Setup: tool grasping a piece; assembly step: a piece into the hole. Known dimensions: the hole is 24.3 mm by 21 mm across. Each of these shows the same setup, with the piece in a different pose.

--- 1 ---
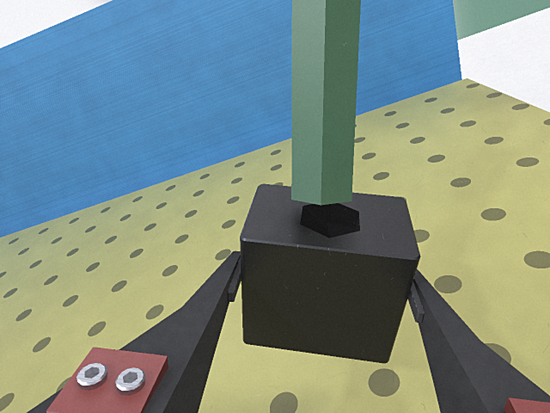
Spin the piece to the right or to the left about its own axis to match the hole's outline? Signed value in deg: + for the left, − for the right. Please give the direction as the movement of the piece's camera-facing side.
0.0

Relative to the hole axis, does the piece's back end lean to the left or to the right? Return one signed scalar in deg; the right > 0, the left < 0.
-4.9

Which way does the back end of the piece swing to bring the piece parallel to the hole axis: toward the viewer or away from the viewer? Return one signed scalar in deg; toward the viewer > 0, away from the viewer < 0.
17.2

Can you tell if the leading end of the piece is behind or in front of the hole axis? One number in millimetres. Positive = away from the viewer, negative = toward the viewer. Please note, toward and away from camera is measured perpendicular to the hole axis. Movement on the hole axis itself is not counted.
3
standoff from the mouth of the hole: 7 mm

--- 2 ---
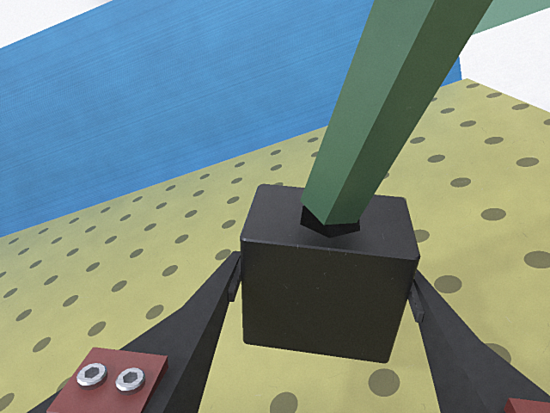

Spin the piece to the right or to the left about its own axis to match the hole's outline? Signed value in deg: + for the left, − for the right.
-9.4

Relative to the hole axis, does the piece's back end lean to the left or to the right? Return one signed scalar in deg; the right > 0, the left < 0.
11.9

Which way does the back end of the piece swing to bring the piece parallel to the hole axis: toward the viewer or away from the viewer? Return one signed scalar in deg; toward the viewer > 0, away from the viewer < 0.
-18.4

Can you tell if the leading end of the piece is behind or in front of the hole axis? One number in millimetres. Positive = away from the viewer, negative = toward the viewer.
0
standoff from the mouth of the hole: 8 mm

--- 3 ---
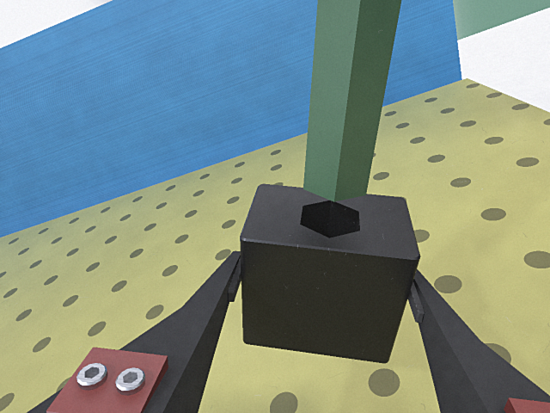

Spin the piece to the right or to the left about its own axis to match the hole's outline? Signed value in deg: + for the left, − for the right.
0.0

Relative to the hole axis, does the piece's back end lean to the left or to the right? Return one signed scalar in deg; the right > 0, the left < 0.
0.0

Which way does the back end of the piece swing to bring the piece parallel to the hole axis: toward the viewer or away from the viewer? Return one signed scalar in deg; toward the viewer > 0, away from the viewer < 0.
0.0

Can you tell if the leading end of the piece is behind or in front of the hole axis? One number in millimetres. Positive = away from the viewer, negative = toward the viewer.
0
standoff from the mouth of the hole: 14 mm

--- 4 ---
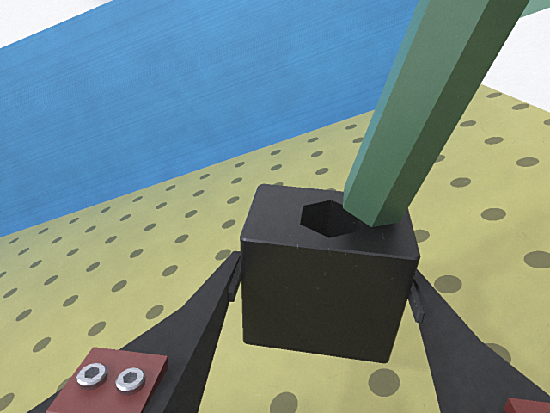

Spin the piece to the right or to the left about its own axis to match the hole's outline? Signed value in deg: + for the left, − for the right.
-0.5

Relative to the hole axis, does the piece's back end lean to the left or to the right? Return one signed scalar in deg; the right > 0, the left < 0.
10.9

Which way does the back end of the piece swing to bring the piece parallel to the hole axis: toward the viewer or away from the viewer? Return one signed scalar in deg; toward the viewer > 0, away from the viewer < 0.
-8.9

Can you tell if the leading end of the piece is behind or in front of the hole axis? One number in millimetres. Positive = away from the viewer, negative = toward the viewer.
6
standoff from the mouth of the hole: 5 mm
